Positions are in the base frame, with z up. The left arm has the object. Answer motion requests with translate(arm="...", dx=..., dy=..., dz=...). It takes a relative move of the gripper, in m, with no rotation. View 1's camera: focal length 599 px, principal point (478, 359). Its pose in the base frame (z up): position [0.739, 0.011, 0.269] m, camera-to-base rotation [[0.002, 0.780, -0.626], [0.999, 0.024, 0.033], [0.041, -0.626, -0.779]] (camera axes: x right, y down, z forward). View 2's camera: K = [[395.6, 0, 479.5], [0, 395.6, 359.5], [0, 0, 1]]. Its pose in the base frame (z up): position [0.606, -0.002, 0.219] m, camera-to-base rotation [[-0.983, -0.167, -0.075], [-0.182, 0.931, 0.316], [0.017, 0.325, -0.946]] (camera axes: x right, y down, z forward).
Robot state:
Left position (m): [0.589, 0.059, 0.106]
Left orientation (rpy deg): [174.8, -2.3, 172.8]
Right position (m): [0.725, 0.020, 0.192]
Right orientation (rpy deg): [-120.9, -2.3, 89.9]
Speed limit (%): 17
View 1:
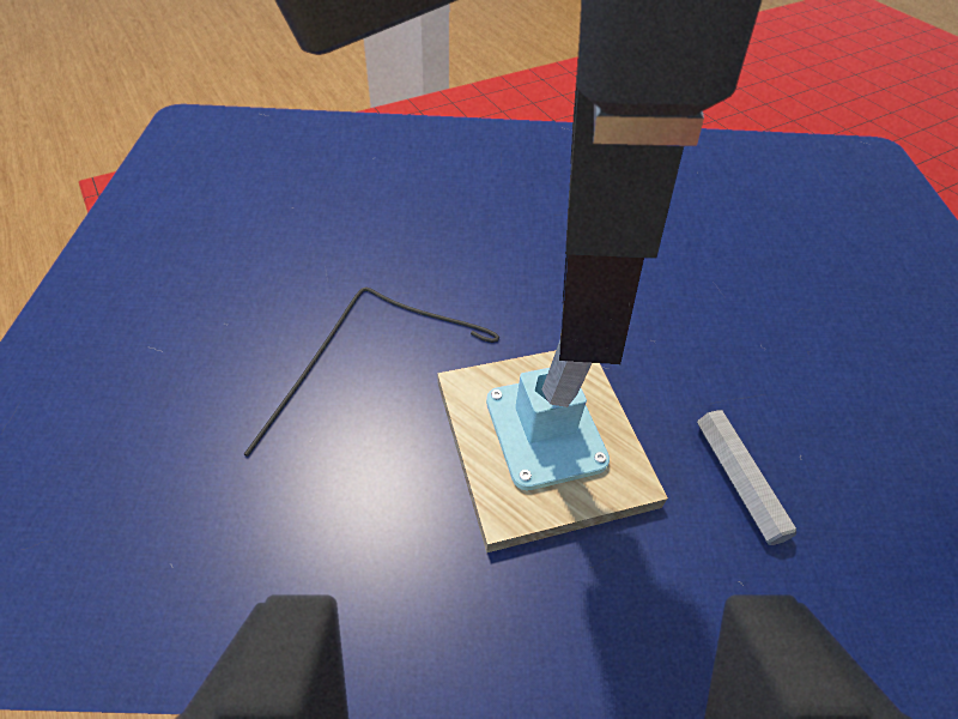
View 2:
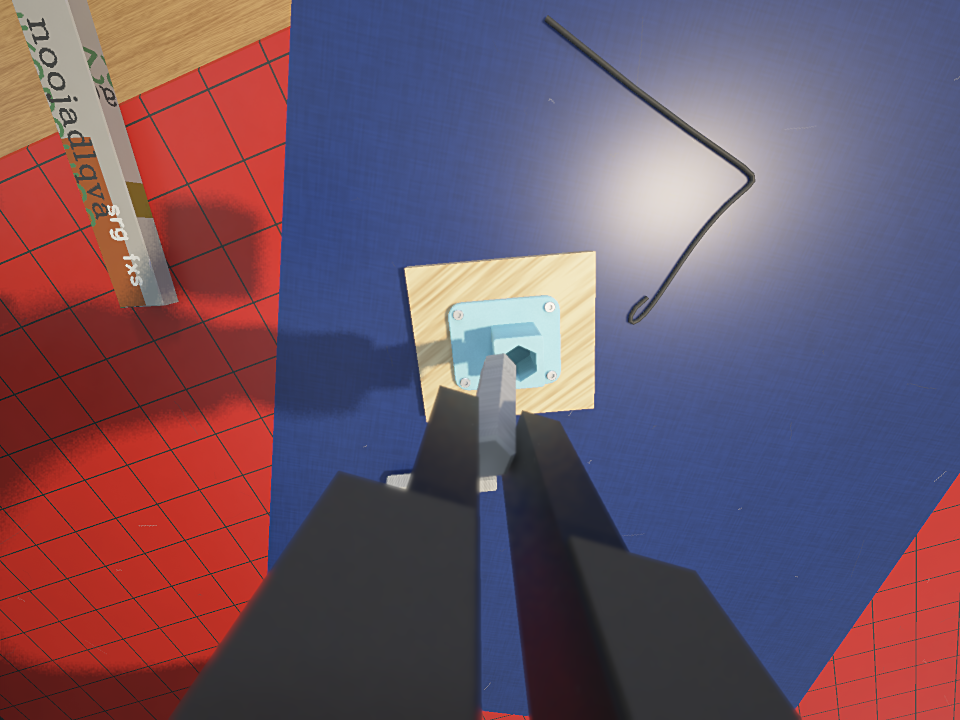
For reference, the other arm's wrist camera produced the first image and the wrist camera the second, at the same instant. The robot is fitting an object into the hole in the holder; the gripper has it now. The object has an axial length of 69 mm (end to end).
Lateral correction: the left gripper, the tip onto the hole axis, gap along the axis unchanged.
translate(arm="left", dx=-0.011, dy=0.000, dz=0.000)
